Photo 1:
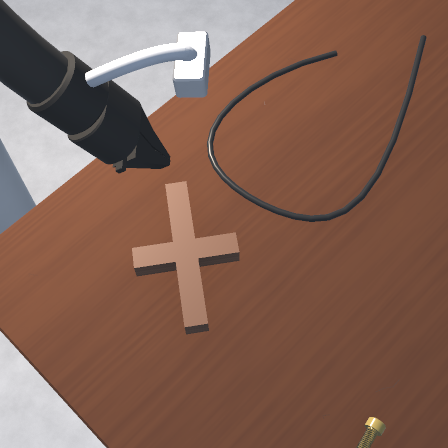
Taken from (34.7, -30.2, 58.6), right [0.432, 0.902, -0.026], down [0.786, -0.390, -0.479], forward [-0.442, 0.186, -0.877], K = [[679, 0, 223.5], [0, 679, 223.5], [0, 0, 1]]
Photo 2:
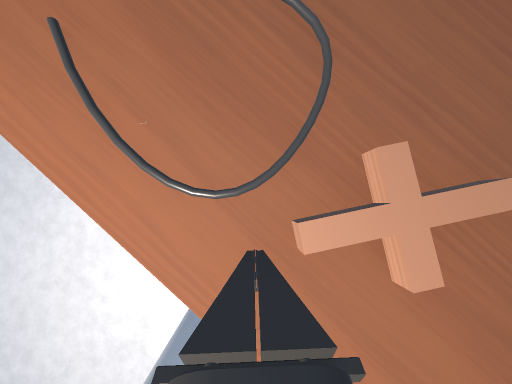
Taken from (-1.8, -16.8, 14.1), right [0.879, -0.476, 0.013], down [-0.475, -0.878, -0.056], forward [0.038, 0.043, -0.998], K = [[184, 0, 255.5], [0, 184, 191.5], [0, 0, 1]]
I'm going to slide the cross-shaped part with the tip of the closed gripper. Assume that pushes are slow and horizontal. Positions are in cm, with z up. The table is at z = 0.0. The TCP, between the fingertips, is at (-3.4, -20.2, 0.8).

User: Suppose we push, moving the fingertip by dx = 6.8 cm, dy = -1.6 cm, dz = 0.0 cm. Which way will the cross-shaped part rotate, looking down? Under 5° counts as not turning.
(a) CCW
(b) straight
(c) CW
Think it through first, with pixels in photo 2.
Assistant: The push goes from (255, 255) to (349, 228).
In photo 2, it goes mostly right.
The center of mass is at (399, 214).
The push's line passes through the center of mass.
Pushing right, through the center of mass, slides it with almost no turn.
Answer: b

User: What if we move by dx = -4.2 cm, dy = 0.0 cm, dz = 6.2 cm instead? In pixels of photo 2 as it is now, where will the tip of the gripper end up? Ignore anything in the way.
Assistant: (155, 360)

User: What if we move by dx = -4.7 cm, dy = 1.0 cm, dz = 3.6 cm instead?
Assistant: (165, 303)

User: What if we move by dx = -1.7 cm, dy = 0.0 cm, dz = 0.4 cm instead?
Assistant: (234, 268)

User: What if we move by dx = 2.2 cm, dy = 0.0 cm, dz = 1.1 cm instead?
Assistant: (284, 243)
